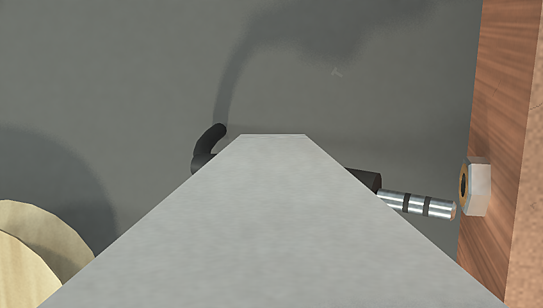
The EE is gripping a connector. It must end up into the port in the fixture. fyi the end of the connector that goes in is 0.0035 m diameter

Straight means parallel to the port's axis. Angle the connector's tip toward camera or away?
away
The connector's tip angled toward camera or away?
toward
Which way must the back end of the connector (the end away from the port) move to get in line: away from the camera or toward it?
Toward it
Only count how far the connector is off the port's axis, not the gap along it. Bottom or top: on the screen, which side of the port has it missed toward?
bottom
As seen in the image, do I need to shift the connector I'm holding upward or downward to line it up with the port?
upward
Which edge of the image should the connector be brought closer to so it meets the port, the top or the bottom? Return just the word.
top
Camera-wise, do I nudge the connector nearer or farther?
nearer
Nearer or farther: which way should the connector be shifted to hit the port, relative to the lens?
Nearer
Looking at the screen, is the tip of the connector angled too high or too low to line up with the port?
Too low
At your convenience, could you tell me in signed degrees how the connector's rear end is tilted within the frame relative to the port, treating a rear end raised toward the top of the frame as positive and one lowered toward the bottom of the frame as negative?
+6.5°
